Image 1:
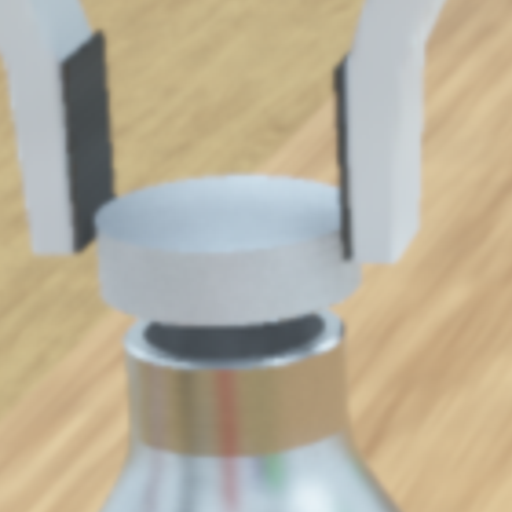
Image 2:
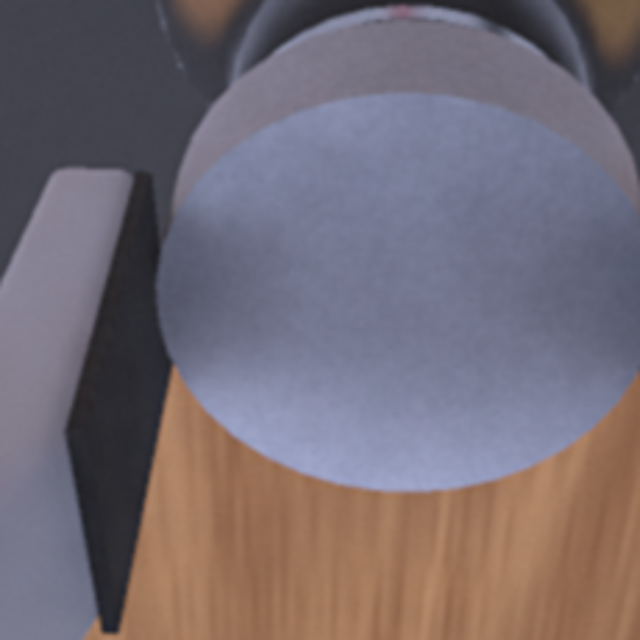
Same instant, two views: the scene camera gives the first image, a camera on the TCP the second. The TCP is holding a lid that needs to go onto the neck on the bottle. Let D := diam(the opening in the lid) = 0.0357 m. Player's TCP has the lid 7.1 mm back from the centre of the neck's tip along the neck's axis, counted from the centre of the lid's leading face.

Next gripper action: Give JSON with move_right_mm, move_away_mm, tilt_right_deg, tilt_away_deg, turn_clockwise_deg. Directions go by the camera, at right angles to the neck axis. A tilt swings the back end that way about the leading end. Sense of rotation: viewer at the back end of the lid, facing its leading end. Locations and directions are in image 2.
{"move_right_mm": 0.0, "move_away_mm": 0.0, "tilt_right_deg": 0, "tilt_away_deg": 0, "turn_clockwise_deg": 0}

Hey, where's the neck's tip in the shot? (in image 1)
(234, 329)

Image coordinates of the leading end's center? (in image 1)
(232, 285)

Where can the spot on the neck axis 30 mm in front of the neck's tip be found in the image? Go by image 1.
(223, 139)

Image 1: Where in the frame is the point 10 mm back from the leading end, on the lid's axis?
(228, 222)

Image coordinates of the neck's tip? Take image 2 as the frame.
(409, 184)

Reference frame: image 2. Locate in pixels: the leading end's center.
(408, 230)

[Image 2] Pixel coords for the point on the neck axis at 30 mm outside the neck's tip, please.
(406, 409)

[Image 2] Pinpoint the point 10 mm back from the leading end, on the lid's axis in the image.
(408, 301)

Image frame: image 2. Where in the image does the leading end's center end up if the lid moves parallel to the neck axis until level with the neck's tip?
(409, 184)

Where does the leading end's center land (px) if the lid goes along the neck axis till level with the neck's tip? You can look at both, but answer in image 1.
(234, 329)
